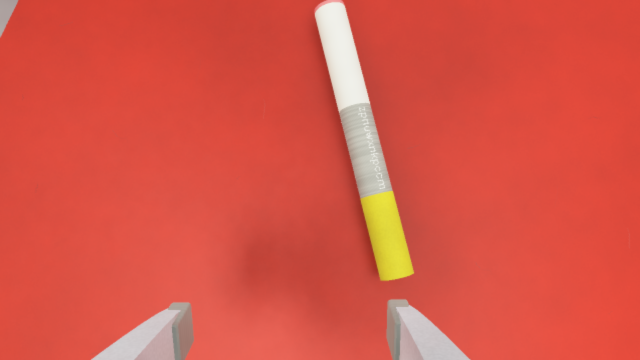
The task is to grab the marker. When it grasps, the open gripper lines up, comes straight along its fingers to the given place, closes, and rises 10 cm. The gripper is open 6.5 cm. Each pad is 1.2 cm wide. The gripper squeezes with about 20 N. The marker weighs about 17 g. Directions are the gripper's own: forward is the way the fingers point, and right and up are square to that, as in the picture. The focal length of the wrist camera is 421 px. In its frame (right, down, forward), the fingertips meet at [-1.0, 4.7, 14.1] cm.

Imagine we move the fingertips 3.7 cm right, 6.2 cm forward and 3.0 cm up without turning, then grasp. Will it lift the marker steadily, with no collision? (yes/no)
no

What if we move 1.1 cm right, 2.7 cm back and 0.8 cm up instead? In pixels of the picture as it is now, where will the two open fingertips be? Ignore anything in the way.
[203, 347] and [444, 343]

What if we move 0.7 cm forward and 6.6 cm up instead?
[183, 122] and [388, 120]

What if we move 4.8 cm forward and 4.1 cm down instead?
[229, 344] and [368, 342]

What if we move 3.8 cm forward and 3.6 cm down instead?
[223, 348] and [371, 346]

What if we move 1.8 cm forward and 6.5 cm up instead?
[193, 122] and [382, 120]

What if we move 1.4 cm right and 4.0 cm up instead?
[229, 207] and [435, 205]
